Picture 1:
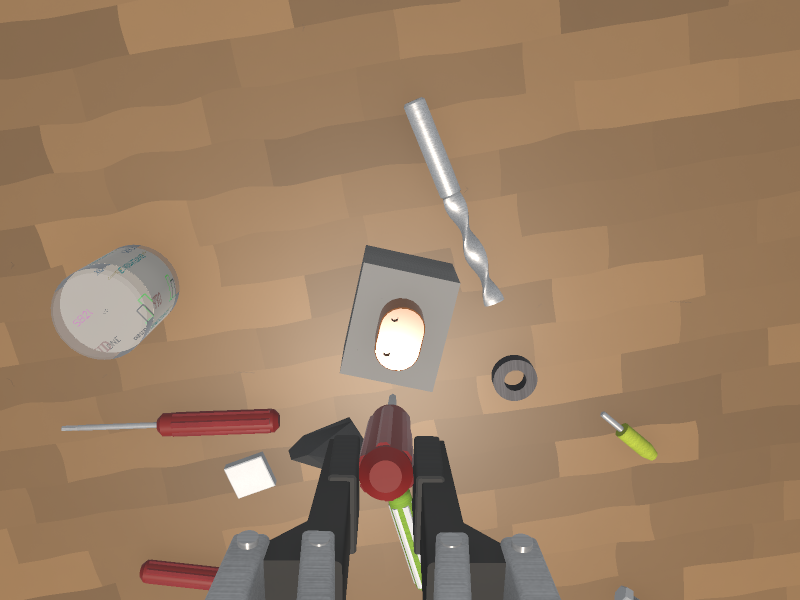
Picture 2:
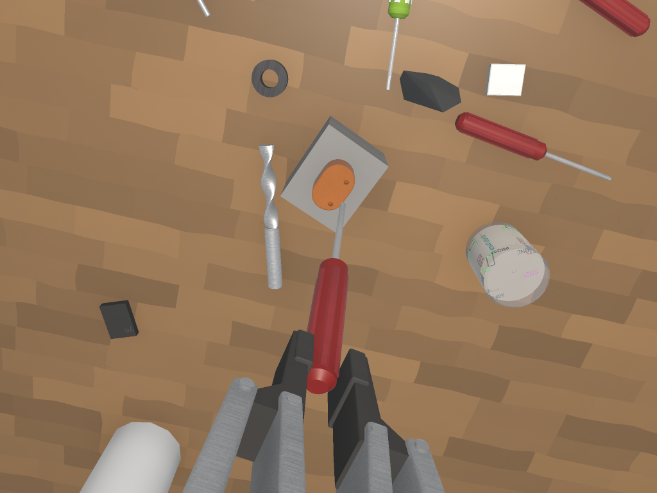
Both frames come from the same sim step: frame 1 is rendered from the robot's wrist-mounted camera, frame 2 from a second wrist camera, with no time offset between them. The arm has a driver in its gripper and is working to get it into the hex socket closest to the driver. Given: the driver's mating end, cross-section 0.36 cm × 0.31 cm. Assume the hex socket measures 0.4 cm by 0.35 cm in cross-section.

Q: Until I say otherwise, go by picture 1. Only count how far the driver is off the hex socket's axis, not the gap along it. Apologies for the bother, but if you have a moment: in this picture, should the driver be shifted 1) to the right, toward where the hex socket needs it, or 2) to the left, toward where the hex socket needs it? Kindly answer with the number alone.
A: 2
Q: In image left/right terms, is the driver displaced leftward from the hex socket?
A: No
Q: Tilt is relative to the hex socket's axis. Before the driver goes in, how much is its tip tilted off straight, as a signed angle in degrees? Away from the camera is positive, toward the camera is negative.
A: +15°
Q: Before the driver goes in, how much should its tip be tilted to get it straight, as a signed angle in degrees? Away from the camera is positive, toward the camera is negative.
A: -15°
